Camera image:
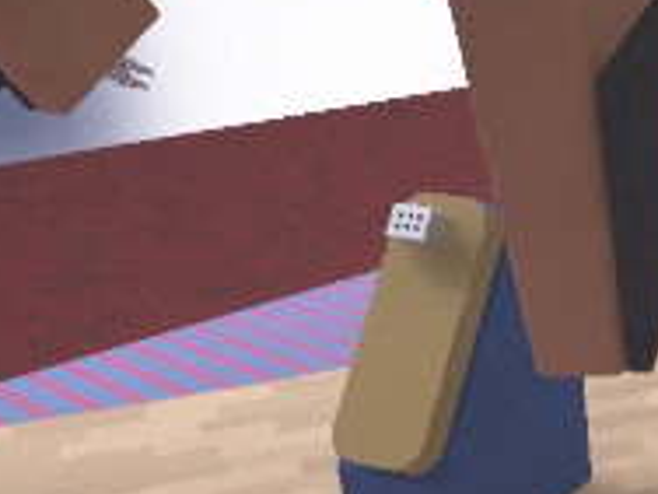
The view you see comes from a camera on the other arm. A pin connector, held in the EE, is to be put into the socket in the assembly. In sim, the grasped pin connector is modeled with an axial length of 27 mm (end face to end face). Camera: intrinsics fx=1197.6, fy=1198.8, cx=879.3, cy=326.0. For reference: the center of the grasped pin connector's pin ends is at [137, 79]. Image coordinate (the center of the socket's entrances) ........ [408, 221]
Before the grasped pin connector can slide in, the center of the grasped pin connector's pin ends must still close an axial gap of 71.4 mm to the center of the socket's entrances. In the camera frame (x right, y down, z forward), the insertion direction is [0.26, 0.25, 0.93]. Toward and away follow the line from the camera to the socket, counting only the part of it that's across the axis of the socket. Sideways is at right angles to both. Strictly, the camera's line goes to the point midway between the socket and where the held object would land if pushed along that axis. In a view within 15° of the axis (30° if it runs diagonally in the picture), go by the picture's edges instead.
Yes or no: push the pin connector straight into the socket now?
Yes. It's lined up and straight, so guide it straight in.
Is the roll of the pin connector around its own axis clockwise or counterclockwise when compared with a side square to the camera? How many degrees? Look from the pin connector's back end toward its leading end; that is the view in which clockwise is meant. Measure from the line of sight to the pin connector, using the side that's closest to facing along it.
Unclear from this view: somewhere between 16° clockwise and 21° counterclockwise. I'd look again from closer, or from another side.
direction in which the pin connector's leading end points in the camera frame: [0.26, 0.25, 0.93]
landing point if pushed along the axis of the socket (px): [408, 221]
